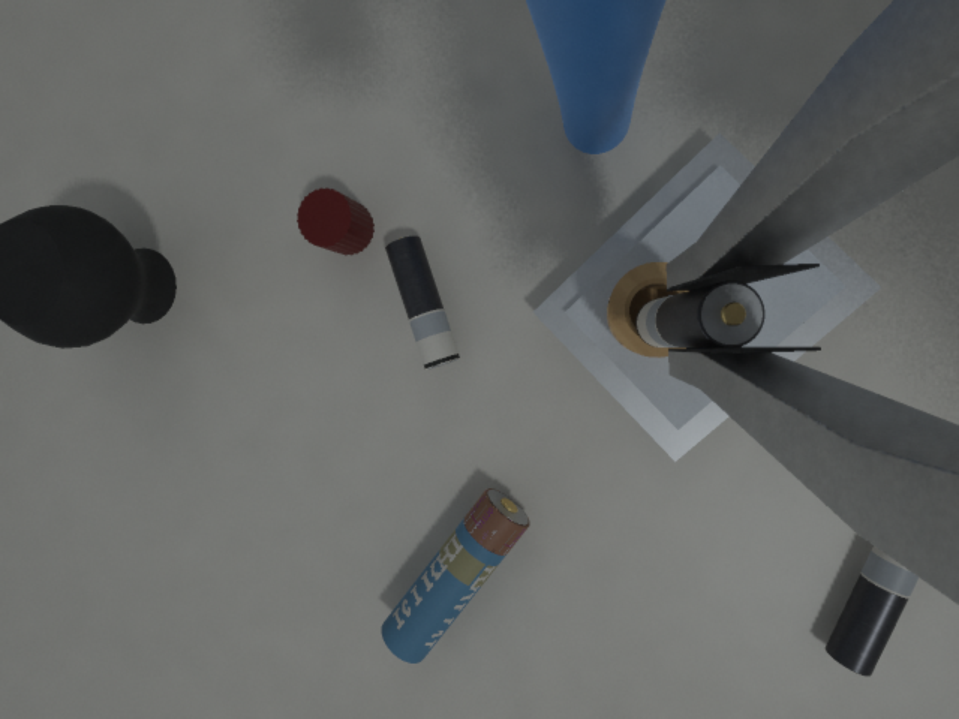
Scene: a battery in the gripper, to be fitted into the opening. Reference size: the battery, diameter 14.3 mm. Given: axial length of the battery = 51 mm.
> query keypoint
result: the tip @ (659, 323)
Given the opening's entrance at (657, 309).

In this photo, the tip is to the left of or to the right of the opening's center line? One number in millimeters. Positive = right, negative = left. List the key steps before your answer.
Tip at (659, 323), opening at (657, 309)
Gap along the axis ≈ 1.4 mm
Pushed straight in, it lands at (658, 323)
Its miss has a component of 1.6 px right
Scale that way ≈ 3.46 px/mm
Offset = 1.6 / 3.46 = 0.5 mm
Answer: 0.5

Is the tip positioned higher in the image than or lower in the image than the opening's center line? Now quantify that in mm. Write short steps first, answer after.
Tip at (659, 323), opening at (657, 309)
Gap along the axis ≈ 1.4 mm
Pushed straight in, it lands at (658, 323)
Its miss has a component of 13.7 px toward the bottom of the picture
Scale that way ≈ 3.32 px/mm
Offset = 13.7 / 3.32 = 4.1 mm
Answer: Lower, 4.1 mm

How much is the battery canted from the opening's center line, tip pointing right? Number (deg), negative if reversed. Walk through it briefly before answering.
Tip at (659, 323)
50 mm back along its center line: (731, 314)
If it were straight, that would be at (684, 318)
The difference has a component of 48.0 px right
At about 5.01 px/mm, that's 48.0 / 5.01 = 9.6 mm
Its rear end leans asin(9.6 / 50) = 11° that way, so its tip points left
Answer: -11
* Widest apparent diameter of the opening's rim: 56 px
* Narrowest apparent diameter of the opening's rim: 53 px
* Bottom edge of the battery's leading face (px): (658, 347)
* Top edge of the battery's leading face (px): (659, 299)
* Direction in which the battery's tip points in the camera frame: [0.01, -0.03, 1.00]
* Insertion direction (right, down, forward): [0.20, -0.04, 0.98]
